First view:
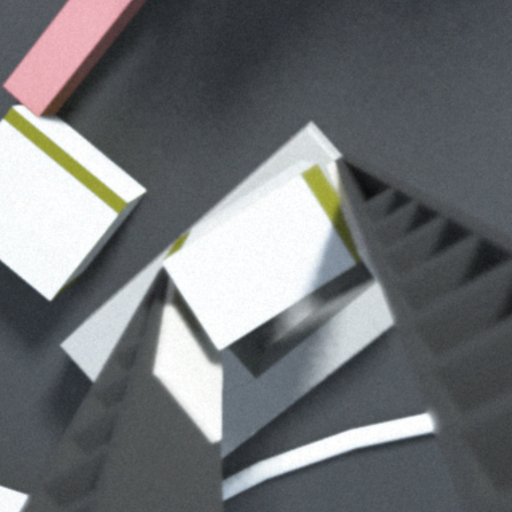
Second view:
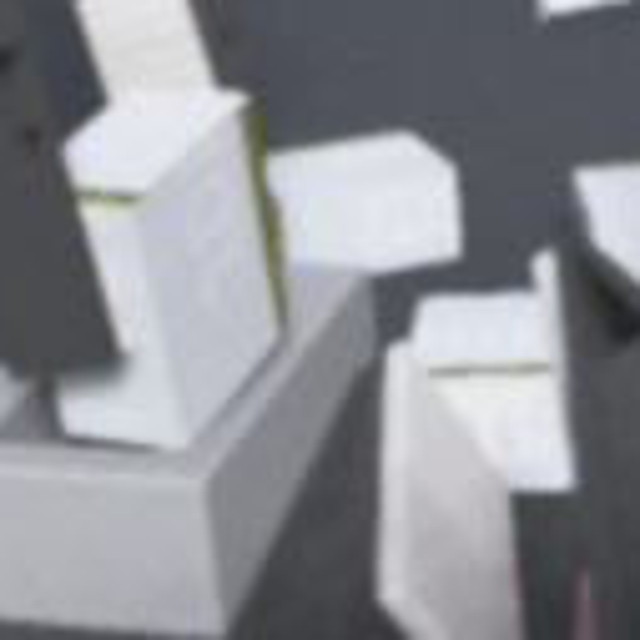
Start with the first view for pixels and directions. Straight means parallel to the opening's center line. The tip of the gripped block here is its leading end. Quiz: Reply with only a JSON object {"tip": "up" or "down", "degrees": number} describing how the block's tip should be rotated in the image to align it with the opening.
{"tip": "up", "degrees": 5.8}

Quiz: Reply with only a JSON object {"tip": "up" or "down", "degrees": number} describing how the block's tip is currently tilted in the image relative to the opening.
{"tip": "down", "degrees": 5.8}

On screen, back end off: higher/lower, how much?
Higher, 5.8°

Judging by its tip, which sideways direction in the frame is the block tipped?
Left

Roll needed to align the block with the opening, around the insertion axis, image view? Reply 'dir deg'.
ccw 9.1

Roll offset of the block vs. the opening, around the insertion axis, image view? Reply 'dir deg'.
cw 9.1

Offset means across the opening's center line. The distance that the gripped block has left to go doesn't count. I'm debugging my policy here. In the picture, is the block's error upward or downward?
Upward

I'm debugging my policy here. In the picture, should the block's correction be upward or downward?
Downward

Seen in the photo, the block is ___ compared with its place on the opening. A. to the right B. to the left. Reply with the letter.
B
